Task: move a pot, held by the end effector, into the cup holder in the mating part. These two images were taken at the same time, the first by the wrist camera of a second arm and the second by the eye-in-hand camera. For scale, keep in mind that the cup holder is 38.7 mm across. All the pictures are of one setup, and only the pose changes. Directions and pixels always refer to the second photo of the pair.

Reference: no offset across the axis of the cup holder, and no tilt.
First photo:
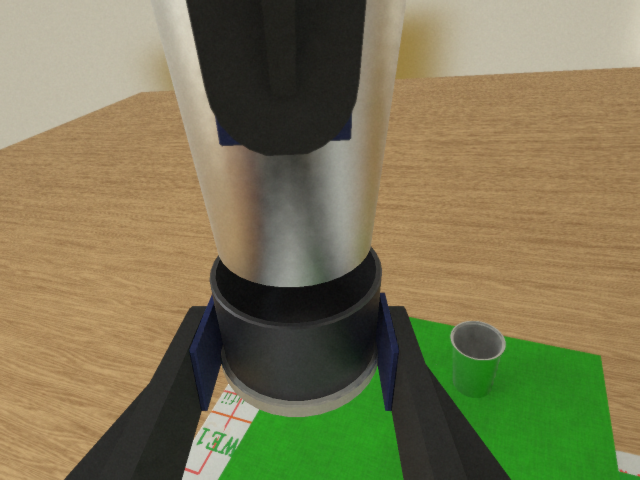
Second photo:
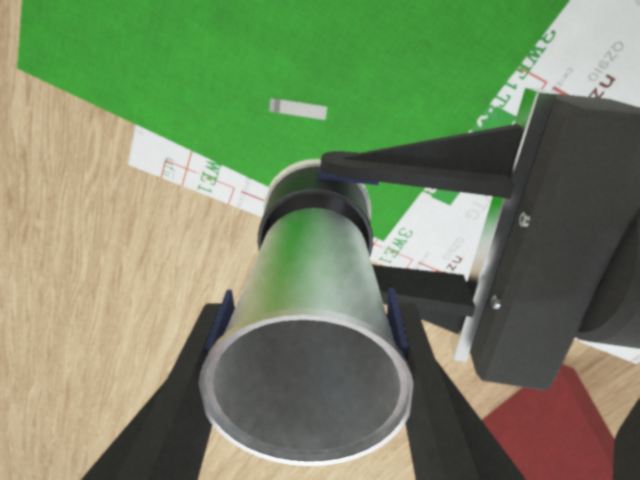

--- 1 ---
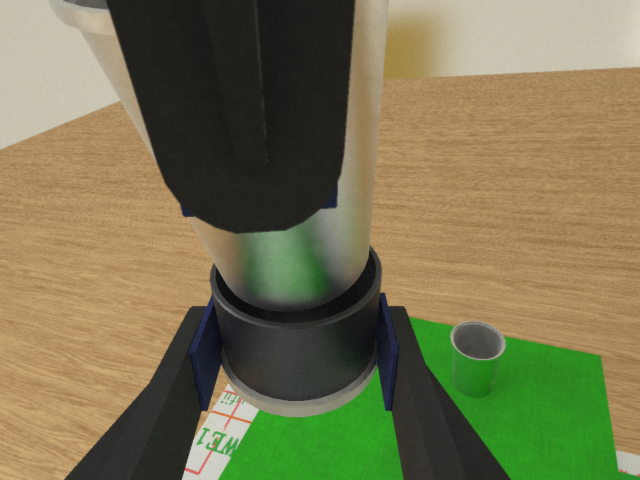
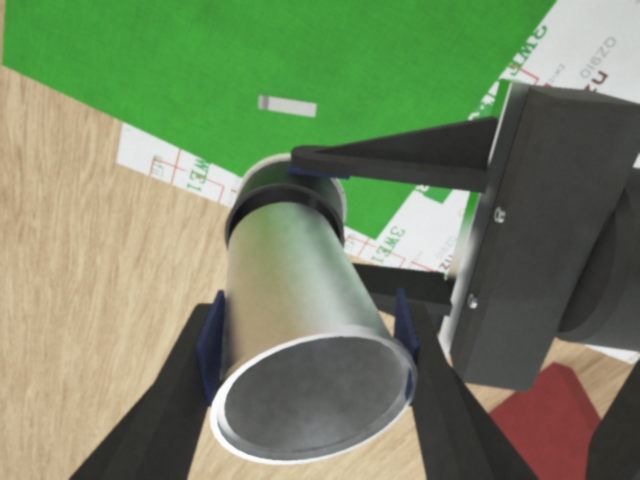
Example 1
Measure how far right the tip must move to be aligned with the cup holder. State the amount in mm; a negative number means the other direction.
0.0
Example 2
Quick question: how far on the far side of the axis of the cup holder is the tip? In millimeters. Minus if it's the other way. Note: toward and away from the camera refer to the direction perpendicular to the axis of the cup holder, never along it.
0.3
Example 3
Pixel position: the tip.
(282,249)
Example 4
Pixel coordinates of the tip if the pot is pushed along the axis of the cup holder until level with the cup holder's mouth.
(284,241)

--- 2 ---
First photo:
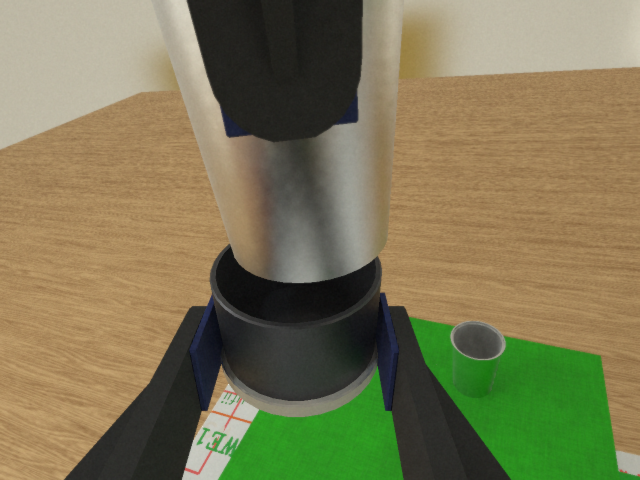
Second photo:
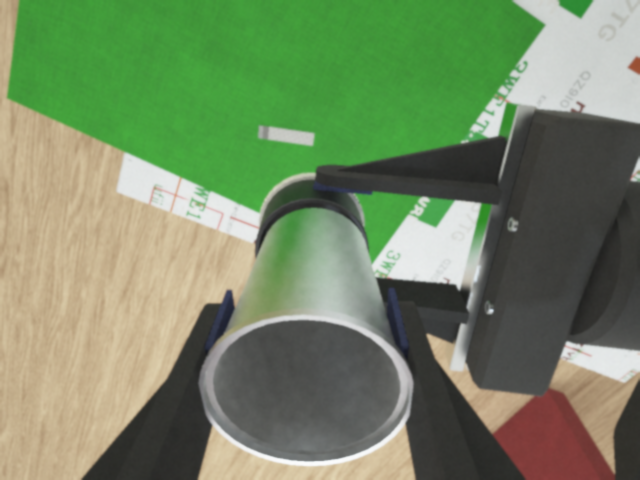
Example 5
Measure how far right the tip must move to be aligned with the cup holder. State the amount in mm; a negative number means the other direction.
-0.9
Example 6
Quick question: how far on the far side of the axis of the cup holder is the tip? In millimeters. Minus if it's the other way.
-3.5
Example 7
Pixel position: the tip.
(314,256)
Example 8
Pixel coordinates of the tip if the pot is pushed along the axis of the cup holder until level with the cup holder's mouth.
(314,244)

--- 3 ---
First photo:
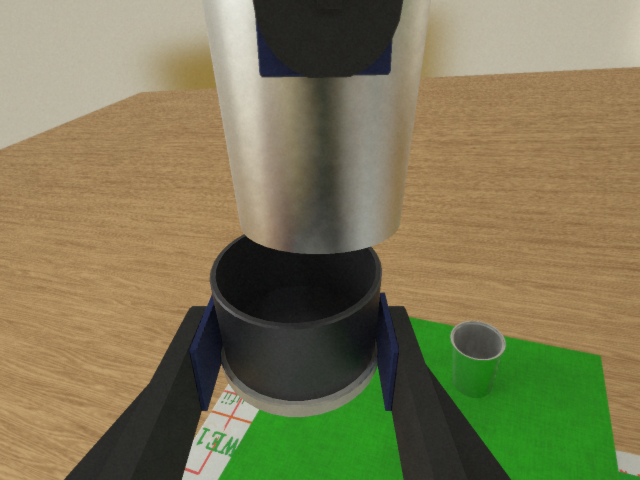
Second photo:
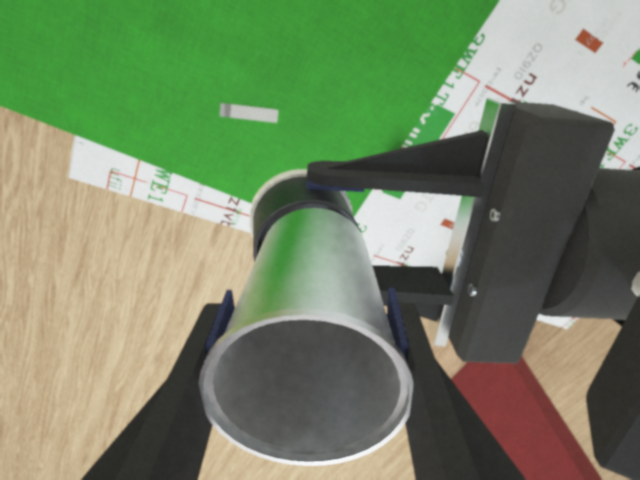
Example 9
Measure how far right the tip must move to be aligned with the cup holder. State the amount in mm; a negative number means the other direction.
-1.5
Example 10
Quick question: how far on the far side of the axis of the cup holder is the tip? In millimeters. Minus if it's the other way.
-5.7
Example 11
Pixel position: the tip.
(314,256)
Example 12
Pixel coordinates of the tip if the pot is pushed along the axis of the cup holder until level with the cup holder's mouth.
(309,237)
